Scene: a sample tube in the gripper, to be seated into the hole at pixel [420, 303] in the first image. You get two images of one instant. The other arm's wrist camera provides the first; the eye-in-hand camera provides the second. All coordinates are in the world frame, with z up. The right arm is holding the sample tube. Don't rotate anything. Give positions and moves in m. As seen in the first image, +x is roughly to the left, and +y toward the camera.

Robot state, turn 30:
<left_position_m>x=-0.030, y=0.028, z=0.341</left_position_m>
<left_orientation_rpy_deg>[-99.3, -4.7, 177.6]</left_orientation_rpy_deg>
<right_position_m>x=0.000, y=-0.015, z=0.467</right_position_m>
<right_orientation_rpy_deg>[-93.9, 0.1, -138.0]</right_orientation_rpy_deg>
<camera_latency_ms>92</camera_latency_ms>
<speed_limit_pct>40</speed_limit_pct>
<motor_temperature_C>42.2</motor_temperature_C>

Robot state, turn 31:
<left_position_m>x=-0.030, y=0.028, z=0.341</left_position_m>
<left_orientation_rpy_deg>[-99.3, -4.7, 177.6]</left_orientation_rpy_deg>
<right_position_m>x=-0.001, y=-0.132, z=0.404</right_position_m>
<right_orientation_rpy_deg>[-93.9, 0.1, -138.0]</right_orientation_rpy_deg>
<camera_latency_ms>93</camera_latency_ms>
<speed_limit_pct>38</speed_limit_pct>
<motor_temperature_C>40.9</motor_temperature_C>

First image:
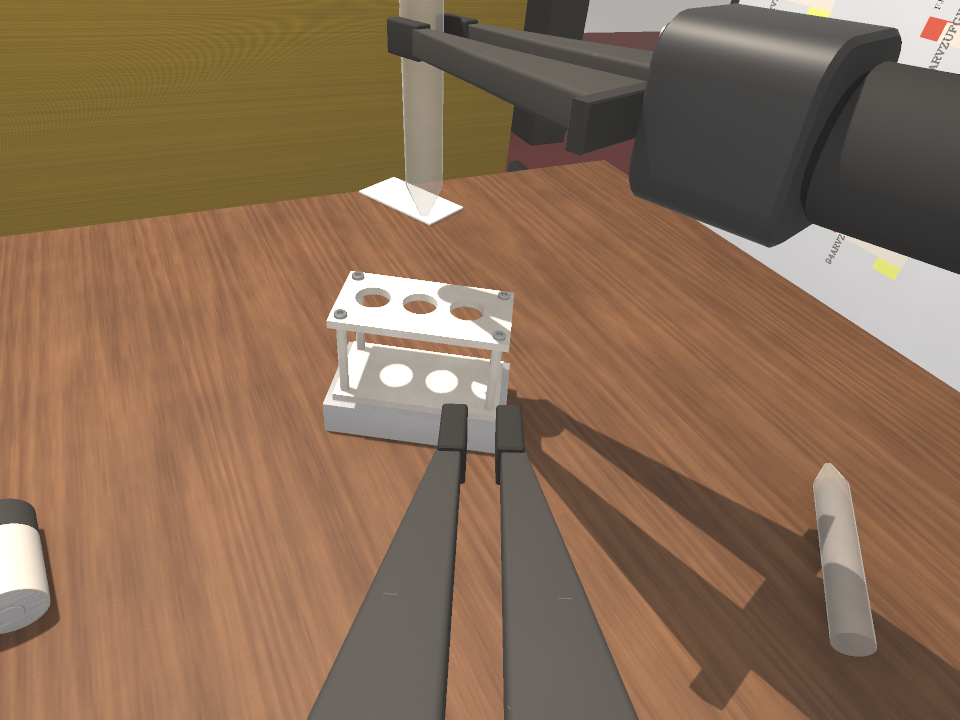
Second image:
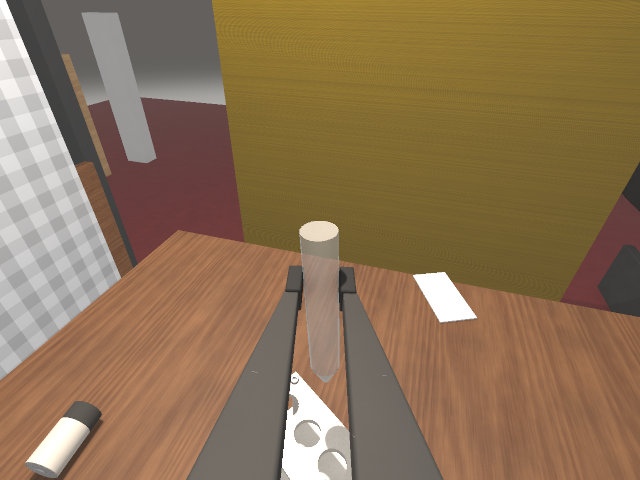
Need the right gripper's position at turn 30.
x=0.000, y=-0.015, z=0.467
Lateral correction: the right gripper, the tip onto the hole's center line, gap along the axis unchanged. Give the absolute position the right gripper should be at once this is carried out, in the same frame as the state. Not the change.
x=-0.001, y=-0.115, z=0.404
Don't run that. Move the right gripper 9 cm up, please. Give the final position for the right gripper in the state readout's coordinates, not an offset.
x=-0.001, y=-0.132, z=0.494
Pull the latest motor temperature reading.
40.9 C
